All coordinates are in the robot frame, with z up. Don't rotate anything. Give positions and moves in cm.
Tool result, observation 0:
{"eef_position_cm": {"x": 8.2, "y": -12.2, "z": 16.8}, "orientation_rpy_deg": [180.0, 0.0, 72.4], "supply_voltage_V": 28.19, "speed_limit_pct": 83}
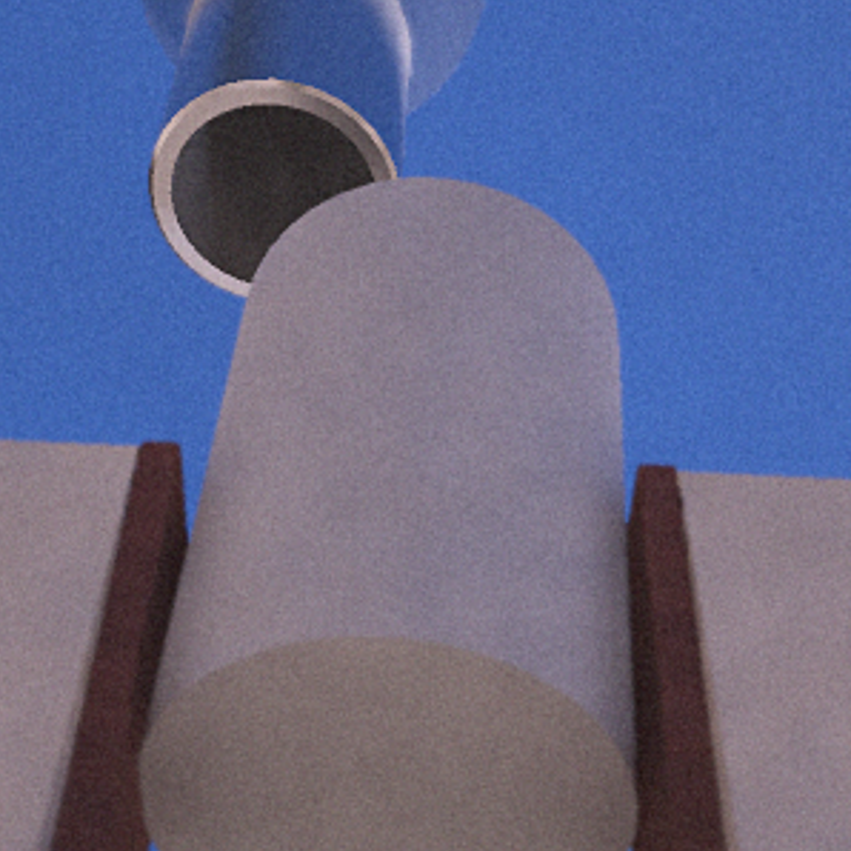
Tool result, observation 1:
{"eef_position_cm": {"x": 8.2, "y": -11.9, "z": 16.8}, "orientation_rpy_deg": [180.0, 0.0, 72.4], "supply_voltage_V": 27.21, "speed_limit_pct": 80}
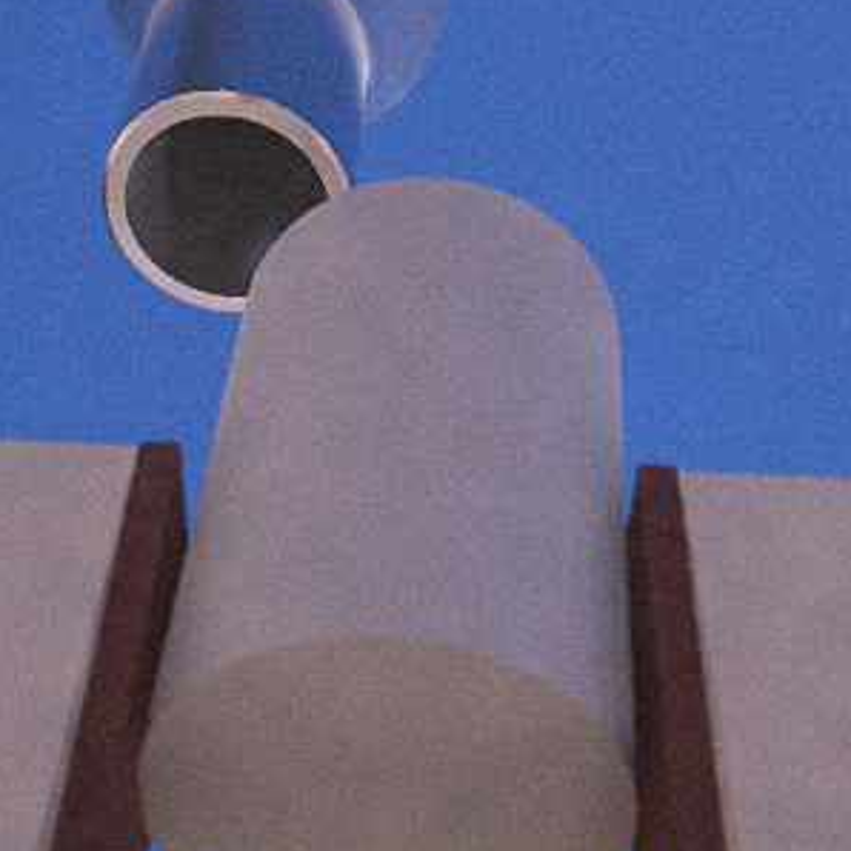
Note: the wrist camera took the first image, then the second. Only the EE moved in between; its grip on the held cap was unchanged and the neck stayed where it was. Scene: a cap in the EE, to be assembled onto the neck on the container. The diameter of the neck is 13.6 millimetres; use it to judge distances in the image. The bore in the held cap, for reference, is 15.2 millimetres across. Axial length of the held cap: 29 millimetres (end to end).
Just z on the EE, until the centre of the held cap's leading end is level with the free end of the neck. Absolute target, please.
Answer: {"x": 8.2, "y": -11.9, "z": 15.5}

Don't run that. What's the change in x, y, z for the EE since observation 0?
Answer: {"x": 0.0, "y": 0.3, "z": 0.0}

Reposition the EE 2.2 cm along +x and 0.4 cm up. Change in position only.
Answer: {"x": 2.2, "y": 0.0, "z": 0.4}
